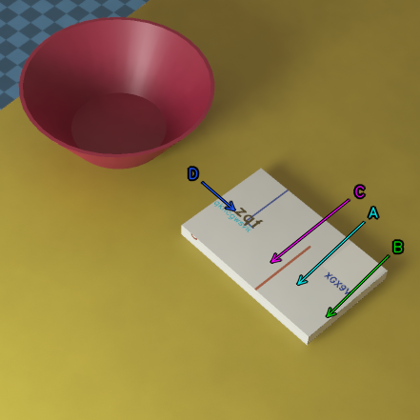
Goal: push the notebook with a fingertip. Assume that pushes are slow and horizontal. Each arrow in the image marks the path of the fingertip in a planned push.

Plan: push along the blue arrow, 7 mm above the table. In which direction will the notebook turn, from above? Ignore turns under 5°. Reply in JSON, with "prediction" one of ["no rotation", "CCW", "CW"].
{"prediction": "no rotation"}
